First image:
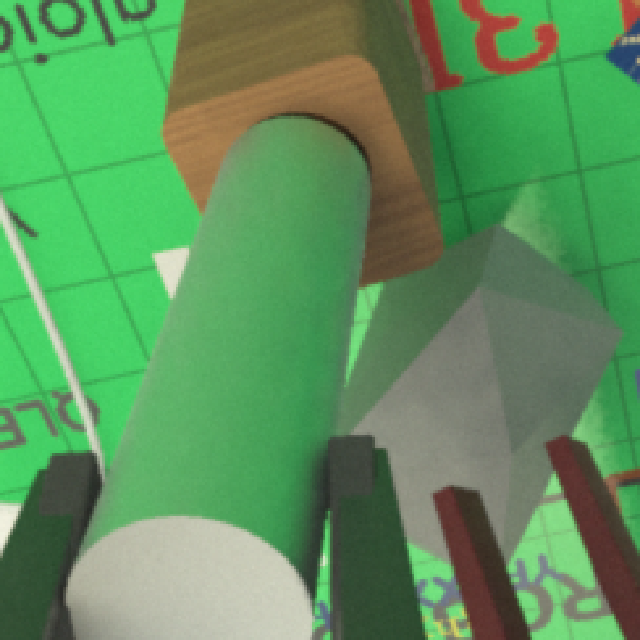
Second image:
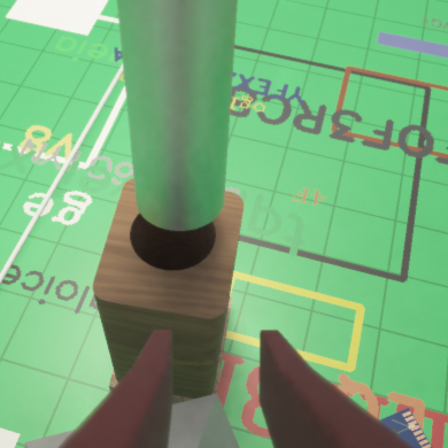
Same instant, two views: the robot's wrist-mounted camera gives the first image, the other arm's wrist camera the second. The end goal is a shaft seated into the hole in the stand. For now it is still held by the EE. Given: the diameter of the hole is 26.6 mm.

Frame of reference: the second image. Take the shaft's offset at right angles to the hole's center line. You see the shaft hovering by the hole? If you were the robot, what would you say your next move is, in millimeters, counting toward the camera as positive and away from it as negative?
+4 mm
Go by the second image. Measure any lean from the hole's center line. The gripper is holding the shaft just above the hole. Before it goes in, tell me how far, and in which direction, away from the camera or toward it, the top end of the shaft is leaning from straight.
8 degrees, away from the camera
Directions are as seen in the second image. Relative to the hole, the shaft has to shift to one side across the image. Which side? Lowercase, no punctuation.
left
